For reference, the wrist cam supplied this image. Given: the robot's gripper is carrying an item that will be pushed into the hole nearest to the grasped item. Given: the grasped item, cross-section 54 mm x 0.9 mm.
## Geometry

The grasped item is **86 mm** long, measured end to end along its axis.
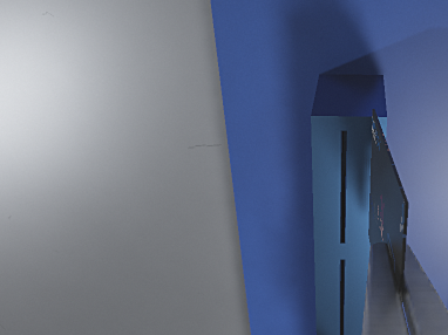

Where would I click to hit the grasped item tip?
(371, 174)
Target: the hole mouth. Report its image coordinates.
(343, 190)
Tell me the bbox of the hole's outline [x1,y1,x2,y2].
[340, 132, 346, 242]
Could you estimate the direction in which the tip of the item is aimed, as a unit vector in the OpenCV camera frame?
[0.00, -0.42, 0.91]
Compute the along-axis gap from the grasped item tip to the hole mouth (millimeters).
4.0 mm
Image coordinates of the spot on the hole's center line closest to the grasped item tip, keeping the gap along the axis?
(343, 196)
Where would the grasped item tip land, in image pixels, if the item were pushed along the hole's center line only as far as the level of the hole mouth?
(371, 170)
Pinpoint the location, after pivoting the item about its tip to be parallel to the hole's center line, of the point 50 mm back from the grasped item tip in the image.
(373, 252)
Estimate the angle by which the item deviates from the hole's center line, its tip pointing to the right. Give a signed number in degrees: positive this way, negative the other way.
-4
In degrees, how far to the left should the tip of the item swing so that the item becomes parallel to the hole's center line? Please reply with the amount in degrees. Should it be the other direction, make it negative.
-4
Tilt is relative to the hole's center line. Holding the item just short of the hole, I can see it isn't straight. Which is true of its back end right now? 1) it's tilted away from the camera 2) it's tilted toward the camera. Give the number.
2
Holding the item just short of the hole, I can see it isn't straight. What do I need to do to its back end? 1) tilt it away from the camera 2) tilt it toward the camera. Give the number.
1
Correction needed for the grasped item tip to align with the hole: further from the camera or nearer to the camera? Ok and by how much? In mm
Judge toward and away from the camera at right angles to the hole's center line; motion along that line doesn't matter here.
further, 10.3 mm
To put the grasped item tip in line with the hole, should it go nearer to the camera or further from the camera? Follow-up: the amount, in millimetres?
further, 10.3 mm
